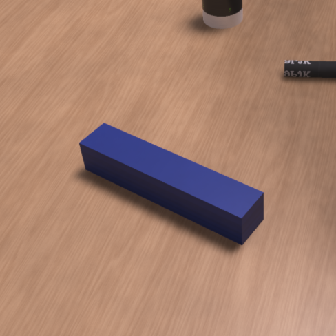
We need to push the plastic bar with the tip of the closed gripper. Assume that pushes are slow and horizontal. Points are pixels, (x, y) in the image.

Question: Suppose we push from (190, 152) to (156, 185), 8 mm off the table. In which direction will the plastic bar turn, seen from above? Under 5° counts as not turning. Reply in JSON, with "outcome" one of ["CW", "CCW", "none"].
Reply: {"outcome": "CCW"}
